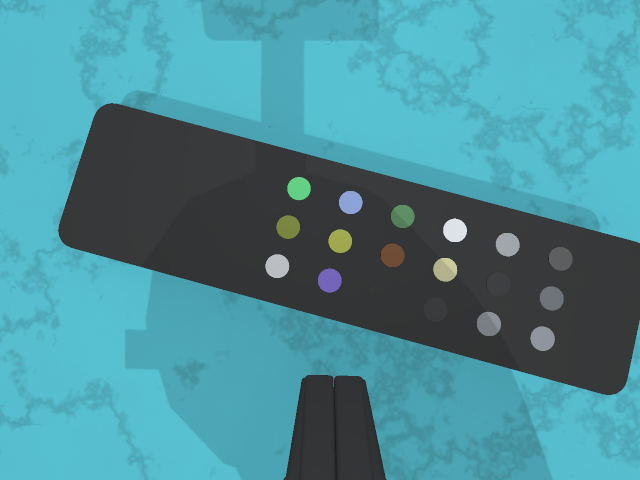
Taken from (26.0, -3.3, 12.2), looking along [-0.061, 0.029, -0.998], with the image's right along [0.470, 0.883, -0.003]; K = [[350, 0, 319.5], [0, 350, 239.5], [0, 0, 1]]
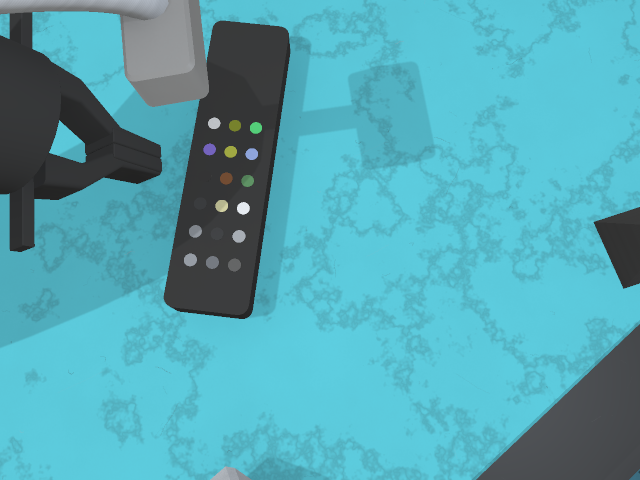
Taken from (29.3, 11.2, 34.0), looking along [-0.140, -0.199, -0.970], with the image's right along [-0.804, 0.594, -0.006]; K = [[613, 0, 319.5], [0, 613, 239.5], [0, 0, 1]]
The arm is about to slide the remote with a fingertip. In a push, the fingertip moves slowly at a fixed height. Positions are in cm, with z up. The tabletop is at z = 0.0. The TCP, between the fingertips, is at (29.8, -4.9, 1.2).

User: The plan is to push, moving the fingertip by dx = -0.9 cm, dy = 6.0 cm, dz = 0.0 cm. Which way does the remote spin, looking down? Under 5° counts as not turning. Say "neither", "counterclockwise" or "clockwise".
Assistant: counterclockwise
